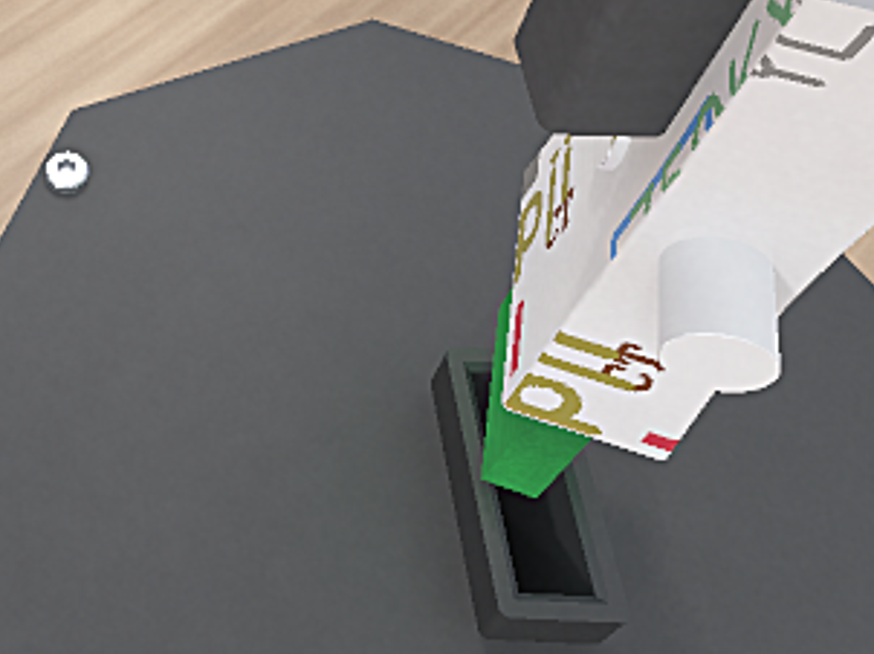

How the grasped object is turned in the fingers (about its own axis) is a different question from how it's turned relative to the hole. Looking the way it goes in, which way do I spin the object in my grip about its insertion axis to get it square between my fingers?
Counterclockwise
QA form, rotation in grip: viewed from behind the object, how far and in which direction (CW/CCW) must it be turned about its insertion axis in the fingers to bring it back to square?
18° CCW
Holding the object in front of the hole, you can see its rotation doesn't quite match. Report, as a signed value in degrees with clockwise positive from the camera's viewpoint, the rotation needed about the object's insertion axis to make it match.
-18 degrees
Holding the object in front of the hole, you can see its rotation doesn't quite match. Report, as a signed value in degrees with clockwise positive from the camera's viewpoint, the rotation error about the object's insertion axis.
+18 degrees
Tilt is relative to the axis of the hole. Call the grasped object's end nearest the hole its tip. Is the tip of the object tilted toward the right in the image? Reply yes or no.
no
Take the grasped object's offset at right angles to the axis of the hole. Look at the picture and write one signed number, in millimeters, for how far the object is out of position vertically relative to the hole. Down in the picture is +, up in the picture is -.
-8.5 mm
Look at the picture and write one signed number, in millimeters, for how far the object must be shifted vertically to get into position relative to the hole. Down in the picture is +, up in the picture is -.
+8.5 mm
